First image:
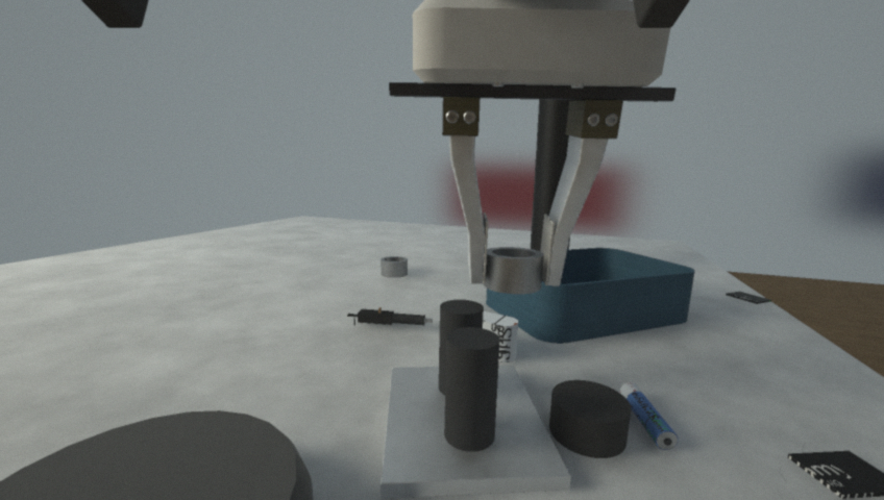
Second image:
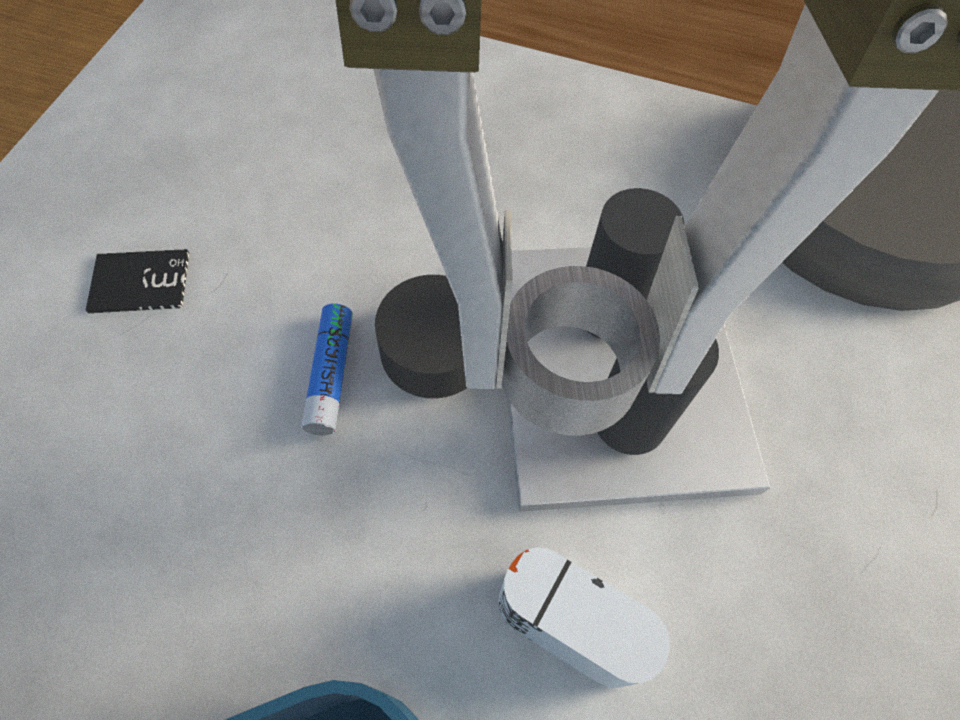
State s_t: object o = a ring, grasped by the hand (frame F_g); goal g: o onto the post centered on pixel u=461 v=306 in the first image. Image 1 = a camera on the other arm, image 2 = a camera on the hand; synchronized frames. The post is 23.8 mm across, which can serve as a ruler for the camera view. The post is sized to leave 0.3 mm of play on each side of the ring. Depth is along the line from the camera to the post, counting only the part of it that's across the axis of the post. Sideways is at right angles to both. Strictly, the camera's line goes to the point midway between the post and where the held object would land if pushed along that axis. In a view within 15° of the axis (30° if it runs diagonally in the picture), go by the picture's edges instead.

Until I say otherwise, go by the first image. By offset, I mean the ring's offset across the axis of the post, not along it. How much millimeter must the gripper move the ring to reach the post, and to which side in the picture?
27.1 mm to the left
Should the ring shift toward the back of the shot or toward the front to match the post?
Toward the front
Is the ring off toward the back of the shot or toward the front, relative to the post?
Toward the back
